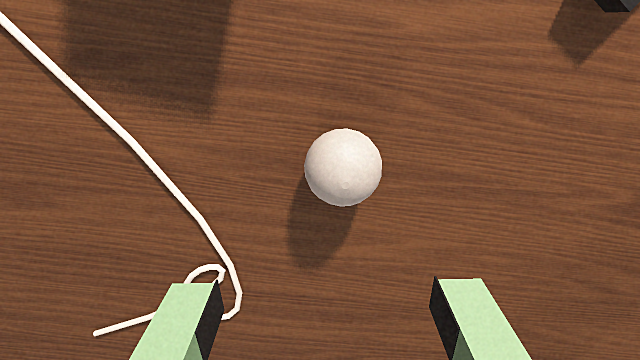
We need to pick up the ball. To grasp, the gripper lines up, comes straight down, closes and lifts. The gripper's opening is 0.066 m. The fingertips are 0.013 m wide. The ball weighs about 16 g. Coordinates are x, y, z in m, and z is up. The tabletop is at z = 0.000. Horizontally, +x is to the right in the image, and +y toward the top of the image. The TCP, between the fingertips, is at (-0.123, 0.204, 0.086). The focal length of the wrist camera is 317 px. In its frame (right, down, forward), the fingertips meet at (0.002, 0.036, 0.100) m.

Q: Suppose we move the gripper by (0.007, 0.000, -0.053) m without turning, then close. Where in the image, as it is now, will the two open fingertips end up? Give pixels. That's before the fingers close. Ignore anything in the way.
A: (269, 207) and (411, 205)

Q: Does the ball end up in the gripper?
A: No.
